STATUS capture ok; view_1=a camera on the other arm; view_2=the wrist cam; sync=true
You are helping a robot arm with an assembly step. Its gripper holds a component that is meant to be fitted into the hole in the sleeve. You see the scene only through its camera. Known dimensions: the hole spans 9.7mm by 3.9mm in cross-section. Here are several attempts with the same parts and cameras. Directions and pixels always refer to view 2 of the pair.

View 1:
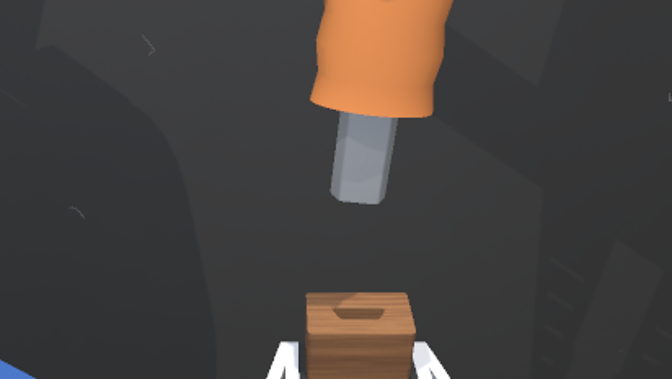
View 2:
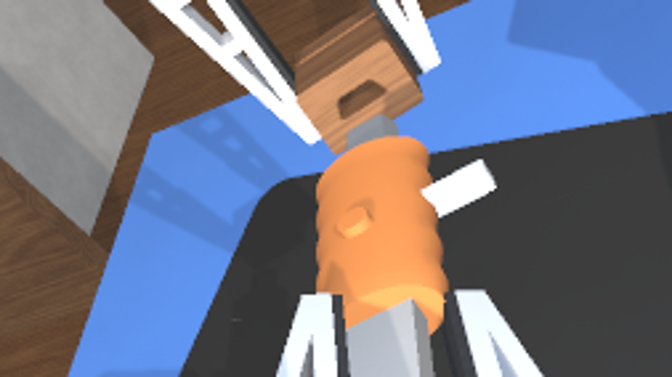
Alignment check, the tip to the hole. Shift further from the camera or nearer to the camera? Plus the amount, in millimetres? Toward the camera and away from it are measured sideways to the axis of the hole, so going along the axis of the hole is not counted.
4 mm further
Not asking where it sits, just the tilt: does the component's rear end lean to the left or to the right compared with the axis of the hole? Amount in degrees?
2.9 degrees left
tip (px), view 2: [368, 130]

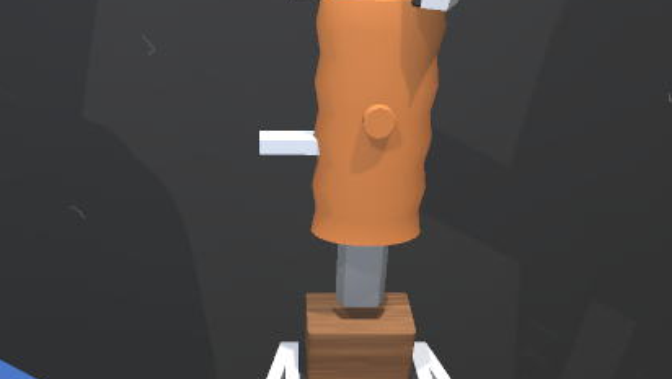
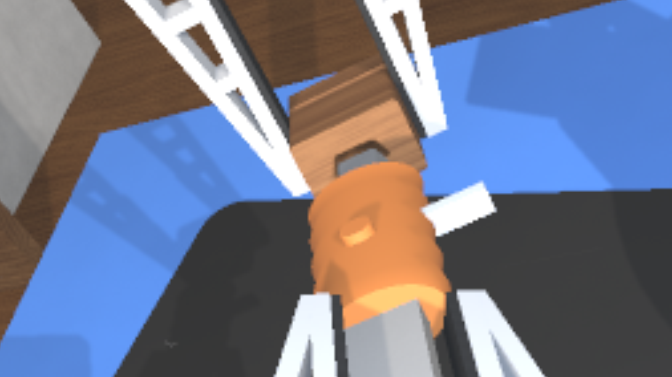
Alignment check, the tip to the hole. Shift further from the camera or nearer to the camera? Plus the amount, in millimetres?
0 mm
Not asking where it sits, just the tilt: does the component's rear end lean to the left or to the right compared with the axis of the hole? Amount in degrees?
0.2 degrees left
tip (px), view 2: [359, 163]

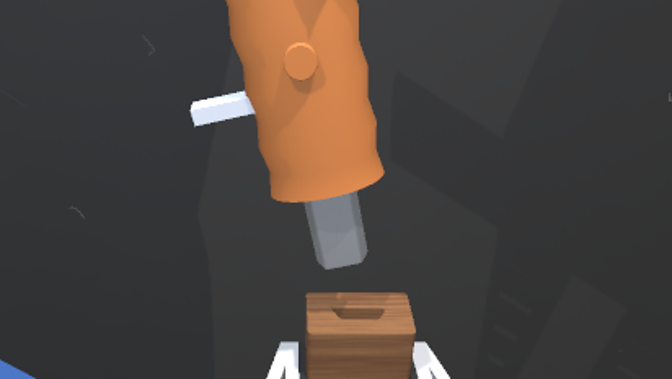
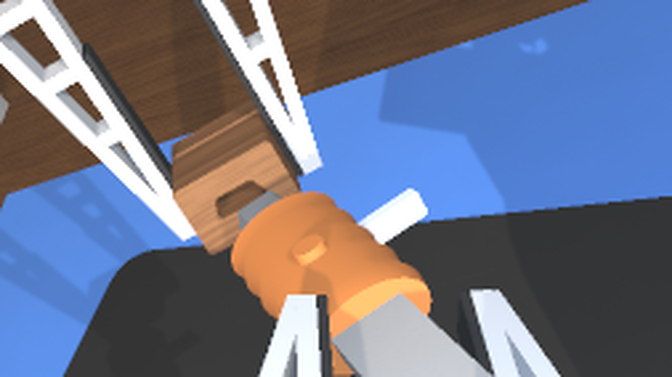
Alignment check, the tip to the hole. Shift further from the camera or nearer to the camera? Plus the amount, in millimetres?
3 mm further
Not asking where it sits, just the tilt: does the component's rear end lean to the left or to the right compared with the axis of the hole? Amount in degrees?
12.3 degrees right
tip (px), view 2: [258, 208]

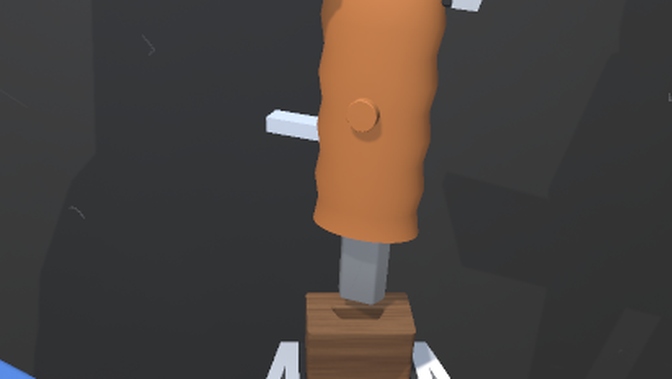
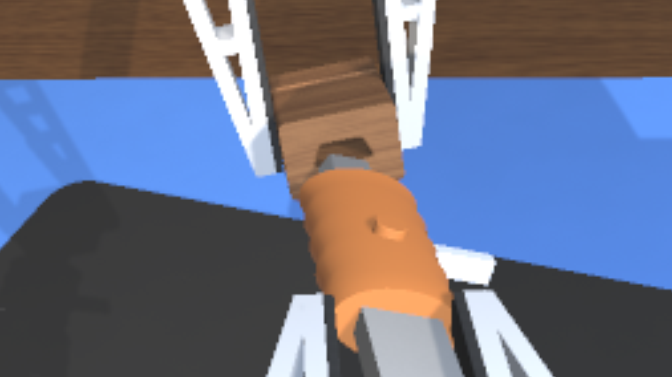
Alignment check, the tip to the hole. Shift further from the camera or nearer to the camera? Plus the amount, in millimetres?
1 mm nearer
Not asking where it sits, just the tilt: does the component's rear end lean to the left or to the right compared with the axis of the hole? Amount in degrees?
0.6 degrees left
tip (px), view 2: [346, 166]
